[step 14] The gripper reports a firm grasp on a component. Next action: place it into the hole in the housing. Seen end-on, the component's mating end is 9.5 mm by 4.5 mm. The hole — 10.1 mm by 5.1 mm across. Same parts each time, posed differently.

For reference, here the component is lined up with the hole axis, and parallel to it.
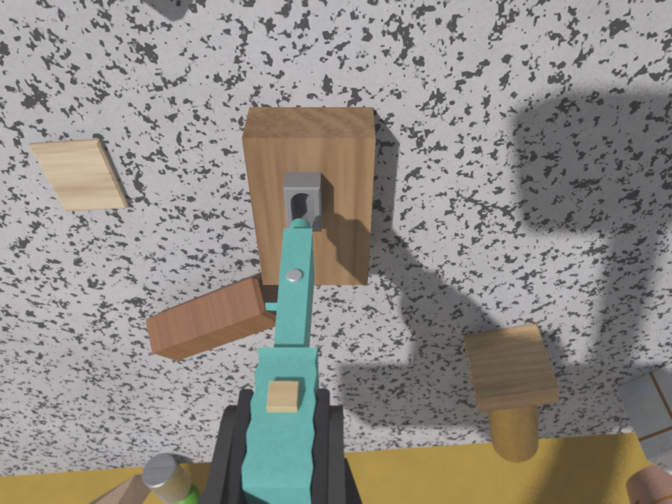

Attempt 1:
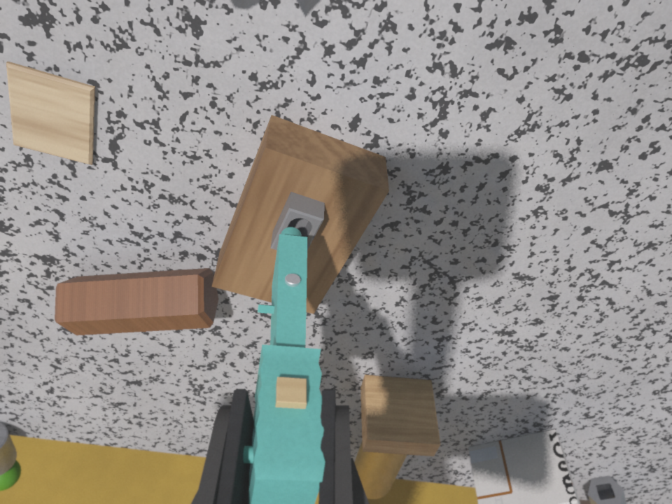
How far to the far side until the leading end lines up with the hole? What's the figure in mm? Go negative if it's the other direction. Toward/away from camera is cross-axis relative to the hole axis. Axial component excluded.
0
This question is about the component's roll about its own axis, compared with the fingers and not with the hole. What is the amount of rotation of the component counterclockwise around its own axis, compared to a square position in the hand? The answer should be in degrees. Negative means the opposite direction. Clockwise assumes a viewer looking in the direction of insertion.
-11
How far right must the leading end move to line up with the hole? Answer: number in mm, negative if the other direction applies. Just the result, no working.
1
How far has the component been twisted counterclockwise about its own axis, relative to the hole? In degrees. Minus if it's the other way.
12
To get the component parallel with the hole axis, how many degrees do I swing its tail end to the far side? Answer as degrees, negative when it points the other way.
4
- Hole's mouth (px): [296, 235]
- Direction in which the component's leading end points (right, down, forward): [-0.05, -0.65, 0.76]

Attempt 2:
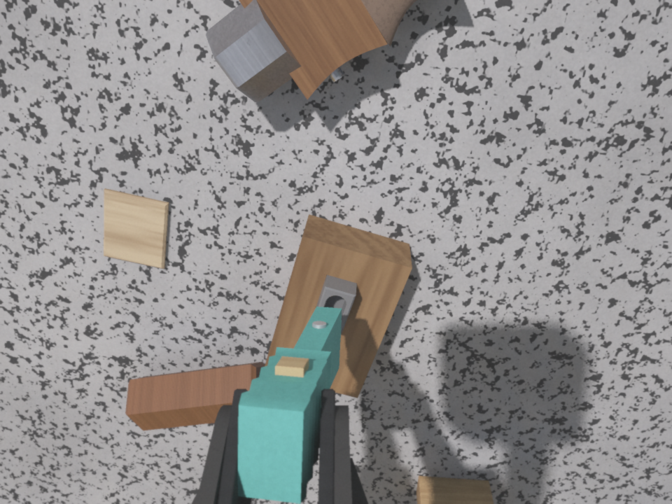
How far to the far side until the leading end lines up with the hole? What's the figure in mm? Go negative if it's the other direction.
2
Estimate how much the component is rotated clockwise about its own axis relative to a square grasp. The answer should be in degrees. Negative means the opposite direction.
2
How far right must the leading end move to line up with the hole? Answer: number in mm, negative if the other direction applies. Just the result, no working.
0
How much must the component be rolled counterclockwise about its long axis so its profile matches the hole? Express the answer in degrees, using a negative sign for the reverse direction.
-16
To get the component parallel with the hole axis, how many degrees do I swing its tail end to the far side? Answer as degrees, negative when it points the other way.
19
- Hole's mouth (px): [333, 312]
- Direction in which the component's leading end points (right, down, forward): [0.13, -0.15, 0.98]

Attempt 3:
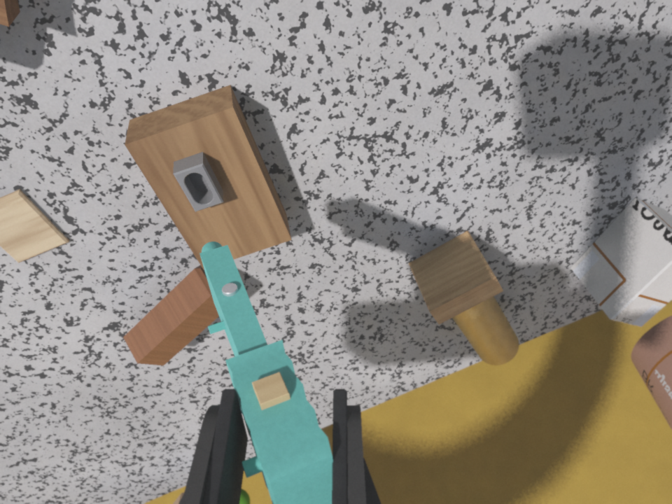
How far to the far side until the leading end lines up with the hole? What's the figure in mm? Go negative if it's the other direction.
3
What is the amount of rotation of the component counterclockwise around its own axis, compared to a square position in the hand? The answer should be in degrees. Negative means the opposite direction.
4
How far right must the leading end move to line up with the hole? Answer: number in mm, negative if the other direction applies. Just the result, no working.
-3
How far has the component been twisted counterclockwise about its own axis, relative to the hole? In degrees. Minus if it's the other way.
-12
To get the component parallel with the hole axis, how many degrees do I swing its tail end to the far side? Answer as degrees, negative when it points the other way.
5
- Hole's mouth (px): [199, 189]
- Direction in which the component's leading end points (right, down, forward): [-0.39, -0.57, 0.72]

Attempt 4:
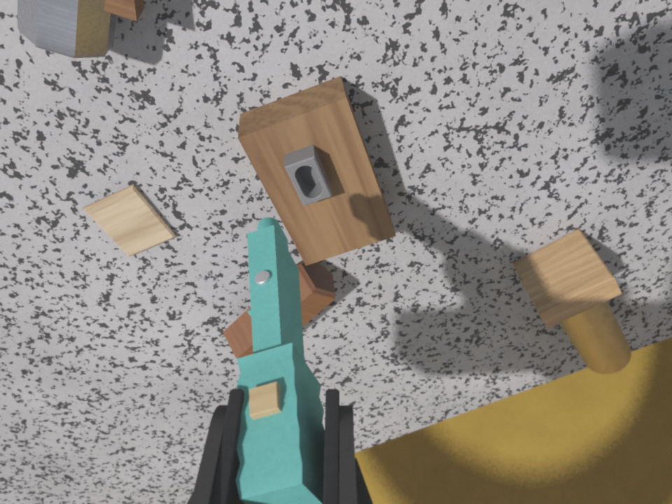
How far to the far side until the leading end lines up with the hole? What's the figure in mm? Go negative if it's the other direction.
4
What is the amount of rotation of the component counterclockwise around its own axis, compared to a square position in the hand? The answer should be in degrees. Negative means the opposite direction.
17
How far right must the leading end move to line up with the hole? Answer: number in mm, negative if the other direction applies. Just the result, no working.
9
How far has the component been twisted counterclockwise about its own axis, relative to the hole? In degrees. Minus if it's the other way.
-1
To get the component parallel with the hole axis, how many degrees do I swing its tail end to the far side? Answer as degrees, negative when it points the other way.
-5
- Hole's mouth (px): [309, 182]
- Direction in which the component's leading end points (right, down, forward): [-0.13, -0.70, 0.70]
